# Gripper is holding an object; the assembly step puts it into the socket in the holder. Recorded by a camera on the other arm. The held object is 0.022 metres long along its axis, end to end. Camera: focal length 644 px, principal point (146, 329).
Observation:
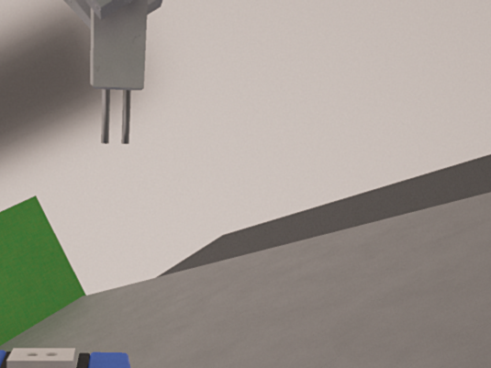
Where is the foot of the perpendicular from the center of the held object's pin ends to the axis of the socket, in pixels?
(36, 142)
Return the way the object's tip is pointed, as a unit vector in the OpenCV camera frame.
[-0.05, 0.90, 0.43]
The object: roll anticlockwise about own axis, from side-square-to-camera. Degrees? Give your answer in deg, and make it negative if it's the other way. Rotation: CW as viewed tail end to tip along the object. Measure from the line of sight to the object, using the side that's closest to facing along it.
+7
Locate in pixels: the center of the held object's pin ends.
(115, 143)
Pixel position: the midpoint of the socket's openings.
(42, 354)
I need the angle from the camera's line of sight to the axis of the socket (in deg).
74°
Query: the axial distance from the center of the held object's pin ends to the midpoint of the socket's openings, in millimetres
27.5 mm
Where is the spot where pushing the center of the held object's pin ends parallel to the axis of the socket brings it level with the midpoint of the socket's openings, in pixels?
(114, 354)
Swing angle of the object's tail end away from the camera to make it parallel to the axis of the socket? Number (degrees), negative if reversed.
+12
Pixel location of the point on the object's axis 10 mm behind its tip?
(117, 56)
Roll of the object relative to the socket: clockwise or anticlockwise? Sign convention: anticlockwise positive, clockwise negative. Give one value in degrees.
+7
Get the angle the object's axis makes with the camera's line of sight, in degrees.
80°
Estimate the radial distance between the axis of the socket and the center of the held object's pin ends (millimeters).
9.7 mm
